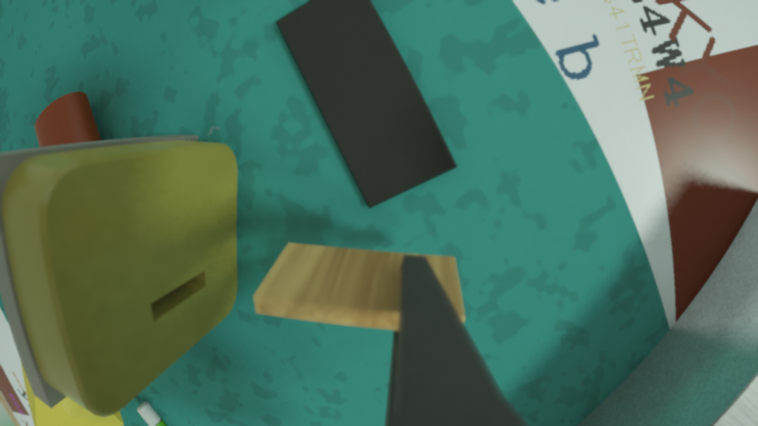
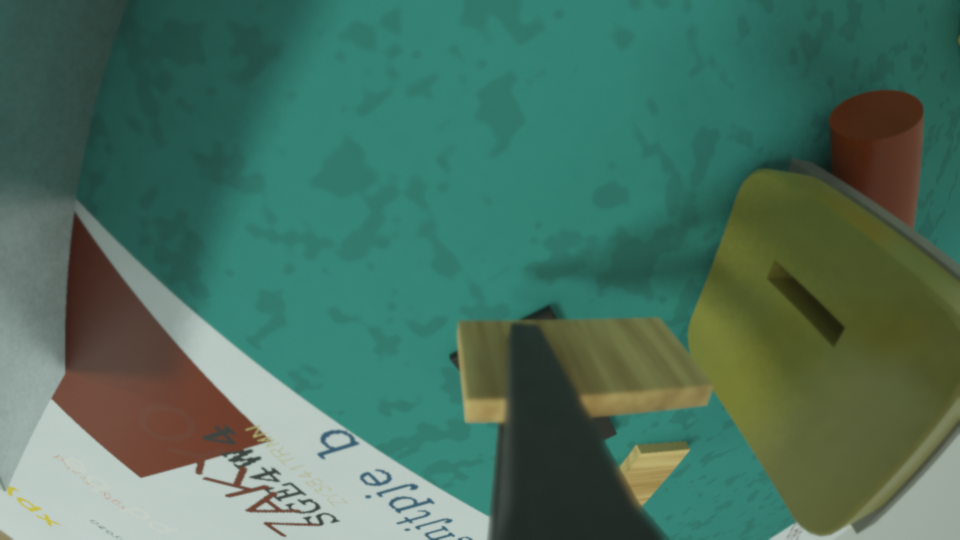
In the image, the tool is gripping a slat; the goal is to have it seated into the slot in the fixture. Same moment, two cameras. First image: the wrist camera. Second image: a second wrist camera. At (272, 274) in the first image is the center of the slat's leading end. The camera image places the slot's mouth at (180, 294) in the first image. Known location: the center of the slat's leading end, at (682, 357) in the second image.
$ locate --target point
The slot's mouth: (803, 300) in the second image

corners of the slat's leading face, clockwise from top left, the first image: (287, 242), (288, 257), (255, 313), (252, 295)
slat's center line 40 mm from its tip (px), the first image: (440, 290)
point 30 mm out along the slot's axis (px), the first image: (274, 319)
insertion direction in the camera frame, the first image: [-0.98, -0.13, 0.14]
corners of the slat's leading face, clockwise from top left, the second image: (660, 317), (715, 384), (707, 405), (655, 335)
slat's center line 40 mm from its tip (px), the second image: (484, 366)
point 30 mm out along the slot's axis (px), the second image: (702, 307)
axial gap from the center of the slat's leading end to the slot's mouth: 30 mm
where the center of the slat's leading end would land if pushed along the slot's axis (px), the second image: (781, 345)
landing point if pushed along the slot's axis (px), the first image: (177, 252)
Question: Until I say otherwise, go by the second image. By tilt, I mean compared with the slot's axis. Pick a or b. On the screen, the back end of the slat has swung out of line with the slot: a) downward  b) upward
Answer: b
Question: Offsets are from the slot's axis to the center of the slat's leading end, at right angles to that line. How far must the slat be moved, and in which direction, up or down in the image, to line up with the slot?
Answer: 9 mm up
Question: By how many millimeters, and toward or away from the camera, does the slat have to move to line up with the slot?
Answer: 8 mm toward the camera.
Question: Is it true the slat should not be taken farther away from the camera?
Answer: Yes
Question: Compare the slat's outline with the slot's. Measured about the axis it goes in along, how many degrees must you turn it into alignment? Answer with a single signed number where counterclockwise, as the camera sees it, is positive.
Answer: -9 degrees
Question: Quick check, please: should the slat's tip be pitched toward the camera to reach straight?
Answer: No
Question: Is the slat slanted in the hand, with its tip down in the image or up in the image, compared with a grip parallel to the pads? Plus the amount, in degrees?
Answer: up, 3°
